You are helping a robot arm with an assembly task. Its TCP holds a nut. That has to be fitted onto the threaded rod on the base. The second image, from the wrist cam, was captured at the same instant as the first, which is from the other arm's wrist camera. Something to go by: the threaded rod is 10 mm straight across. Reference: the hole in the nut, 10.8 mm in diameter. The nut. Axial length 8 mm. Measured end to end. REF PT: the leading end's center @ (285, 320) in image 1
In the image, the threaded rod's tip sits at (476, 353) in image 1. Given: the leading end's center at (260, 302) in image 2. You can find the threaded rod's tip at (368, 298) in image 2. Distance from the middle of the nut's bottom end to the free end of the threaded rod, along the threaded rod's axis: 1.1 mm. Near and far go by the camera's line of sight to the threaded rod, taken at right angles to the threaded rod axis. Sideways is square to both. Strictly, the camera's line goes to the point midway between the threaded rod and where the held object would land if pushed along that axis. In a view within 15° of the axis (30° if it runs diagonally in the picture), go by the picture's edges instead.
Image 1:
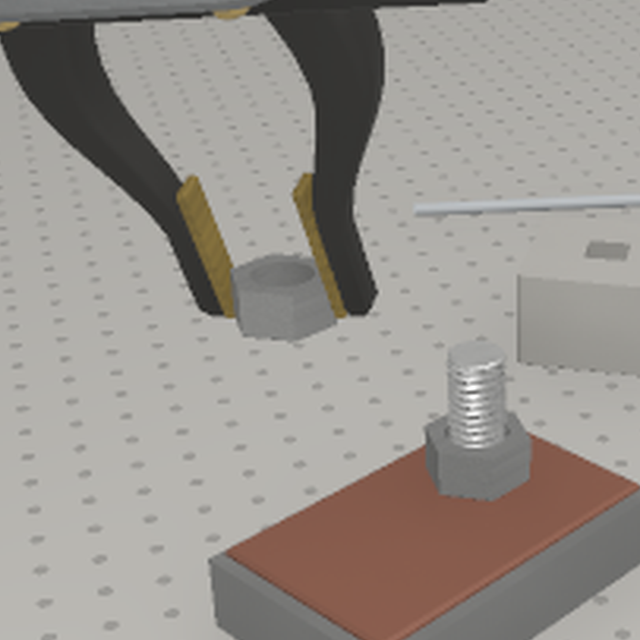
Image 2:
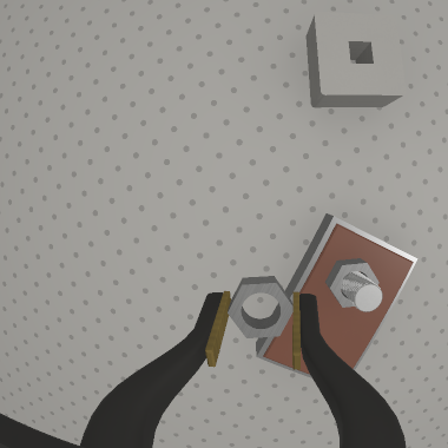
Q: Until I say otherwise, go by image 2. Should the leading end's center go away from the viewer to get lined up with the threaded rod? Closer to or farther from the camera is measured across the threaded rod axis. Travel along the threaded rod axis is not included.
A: yes
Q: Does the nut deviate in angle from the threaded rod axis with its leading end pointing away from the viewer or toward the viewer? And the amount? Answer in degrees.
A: away, 1°
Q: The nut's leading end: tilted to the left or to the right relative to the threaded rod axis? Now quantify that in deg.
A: left, 1°
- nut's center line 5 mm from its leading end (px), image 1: (283, 293)
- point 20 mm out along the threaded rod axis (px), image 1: (474, 241)
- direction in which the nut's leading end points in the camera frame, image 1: [-0.02, 0.89, 0.46]
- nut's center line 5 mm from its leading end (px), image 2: (260, 307)
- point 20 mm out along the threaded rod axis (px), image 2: (393, 320)
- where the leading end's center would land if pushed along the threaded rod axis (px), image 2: (260, 300)
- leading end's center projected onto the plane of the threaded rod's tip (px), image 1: (285, 325)
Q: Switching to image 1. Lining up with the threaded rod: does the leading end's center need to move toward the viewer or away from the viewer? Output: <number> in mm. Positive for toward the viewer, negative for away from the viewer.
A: 13.1
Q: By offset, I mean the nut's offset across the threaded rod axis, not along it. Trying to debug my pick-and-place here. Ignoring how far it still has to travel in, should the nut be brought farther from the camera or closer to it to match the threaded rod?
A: Closer
